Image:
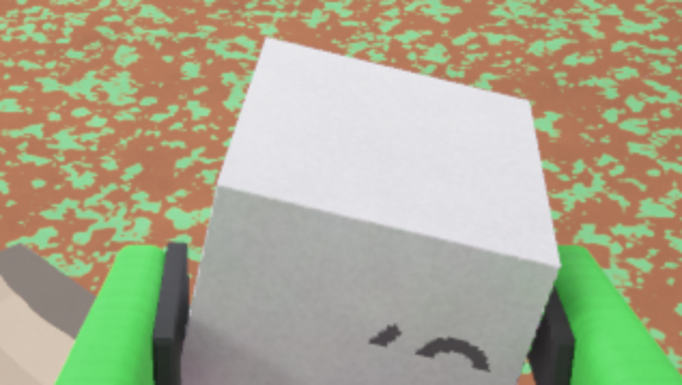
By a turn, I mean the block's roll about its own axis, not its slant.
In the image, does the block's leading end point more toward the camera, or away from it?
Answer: Away
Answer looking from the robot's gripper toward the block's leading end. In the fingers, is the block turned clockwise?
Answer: Yes
